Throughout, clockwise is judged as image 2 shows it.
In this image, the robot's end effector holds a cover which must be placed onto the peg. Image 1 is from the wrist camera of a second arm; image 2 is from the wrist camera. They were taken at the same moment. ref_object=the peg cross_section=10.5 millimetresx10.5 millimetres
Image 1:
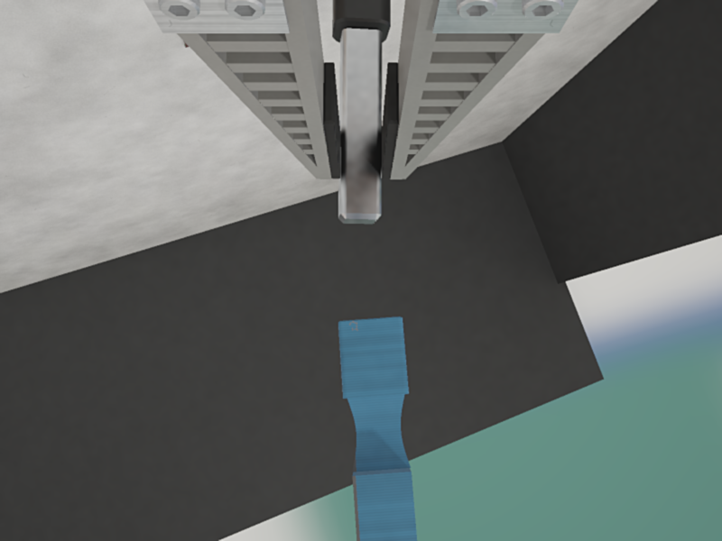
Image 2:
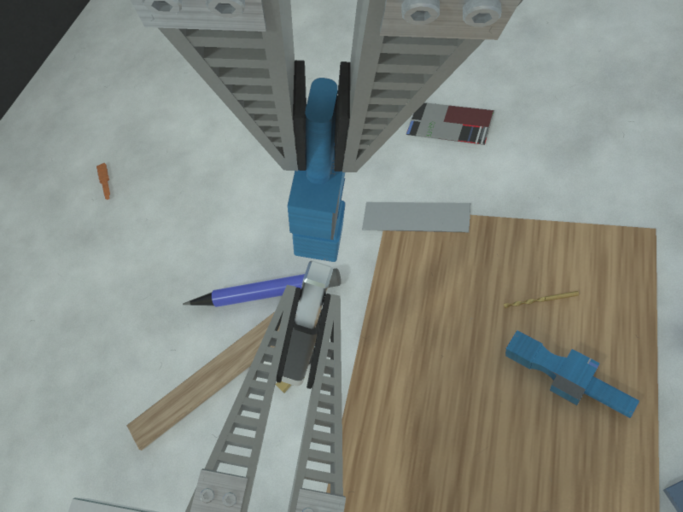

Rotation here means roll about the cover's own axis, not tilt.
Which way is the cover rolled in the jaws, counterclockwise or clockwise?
clockwise
